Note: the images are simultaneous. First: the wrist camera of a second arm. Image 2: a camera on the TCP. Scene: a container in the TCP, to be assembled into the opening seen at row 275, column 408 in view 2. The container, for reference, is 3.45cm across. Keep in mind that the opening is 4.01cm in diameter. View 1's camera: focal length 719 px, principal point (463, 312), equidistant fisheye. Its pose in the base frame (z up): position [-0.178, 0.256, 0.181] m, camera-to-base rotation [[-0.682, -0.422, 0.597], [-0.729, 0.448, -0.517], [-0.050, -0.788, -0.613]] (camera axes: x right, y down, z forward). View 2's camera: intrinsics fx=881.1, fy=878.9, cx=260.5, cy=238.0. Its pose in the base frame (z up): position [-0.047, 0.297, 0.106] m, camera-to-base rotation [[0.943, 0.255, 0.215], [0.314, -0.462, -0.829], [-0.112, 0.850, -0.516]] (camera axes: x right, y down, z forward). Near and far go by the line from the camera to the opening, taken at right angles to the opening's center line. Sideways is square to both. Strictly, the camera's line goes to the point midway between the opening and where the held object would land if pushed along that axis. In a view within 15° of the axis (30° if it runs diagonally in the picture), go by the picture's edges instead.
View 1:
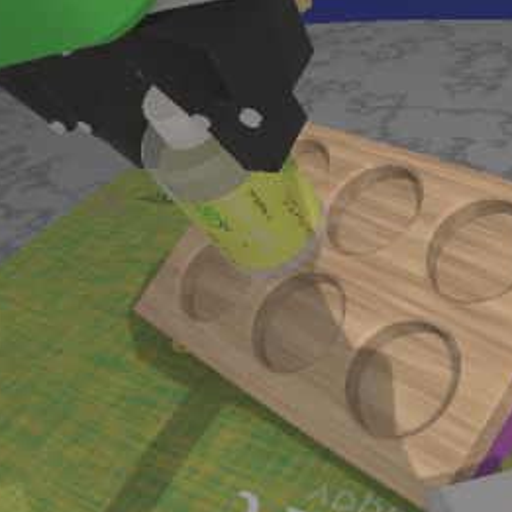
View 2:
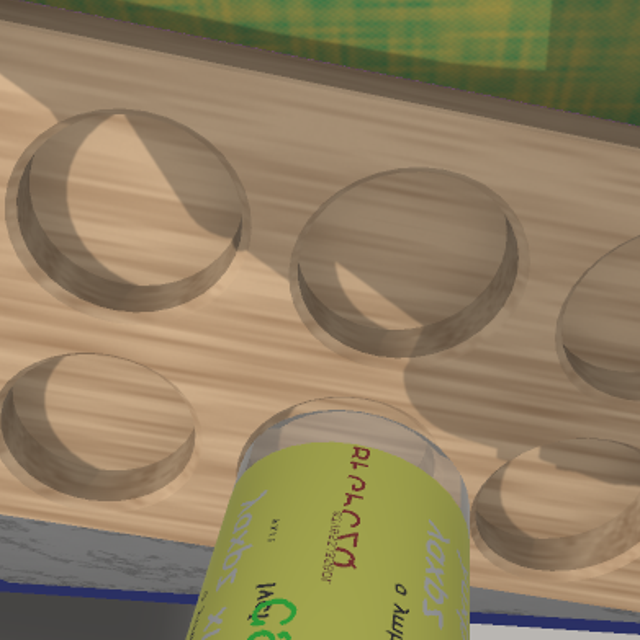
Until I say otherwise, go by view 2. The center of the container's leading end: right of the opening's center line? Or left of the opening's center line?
Left

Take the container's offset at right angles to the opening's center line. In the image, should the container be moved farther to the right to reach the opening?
Yes

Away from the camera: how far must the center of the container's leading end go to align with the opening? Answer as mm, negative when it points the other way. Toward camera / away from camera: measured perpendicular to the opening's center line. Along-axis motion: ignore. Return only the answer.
-11.6

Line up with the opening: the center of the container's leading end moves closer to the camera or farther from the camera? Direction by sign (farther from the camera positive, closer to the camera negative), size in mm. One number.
-11.6
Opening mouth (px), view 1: (294, 318)
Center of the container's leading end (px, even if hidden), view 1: (278, 233)
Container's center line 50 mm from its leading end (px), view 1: (206, 140)
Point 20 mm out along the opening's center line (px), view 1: (263, 293)
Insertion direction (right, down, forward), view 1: [0.35, 0.44, 0.83]
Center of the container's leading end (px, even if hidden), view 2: (352, 489)
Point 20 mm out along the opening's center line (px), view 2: (424, 341)
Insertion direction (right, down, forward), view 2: [0.02, -0.50, 0.87]
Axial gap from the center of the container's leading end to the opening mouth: 38.3 mm
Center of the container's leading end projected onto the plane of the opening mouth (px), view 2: (337, 338)
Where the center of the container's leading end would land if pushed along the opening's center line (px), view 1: (335, 289)

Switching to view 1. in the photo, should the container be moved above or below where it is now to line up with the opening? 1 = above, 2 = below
2
